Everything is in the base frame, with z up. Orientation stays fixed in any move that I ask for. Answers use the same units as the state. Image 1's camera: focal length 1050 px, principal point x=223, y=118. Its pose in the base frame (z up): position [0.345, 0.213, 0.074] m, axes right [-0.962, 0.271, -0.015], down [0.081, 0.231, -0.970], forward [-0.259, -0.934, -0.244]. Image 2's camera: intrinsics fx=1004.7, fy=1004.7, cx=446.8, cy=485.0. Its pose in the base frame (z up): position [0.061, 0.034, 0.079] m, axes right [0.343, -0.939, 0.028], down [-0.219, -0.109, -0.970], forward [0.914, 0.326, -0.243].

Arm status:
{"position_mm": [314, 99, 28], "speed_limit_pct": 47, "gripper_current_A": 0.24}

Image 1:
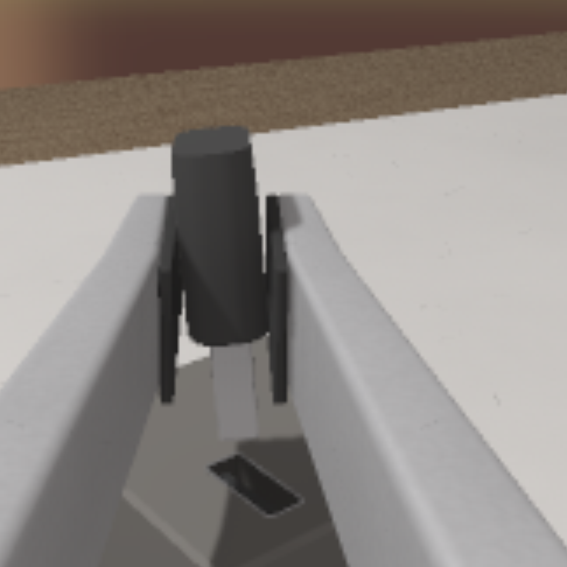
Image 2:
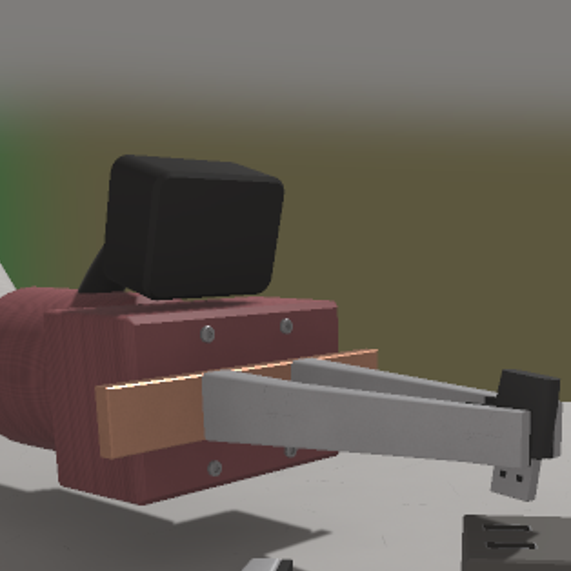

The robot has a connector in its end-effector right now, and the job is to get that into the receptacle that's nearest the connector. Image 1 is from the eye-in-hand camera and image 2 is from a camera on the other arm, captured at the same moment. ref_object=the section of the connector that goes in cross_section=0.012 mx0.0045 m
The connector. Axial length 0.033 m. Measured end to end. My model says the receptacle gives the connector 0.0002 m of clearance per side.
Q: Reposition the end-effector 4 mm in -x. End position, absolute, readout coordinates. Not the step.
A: [310, 99, 28]
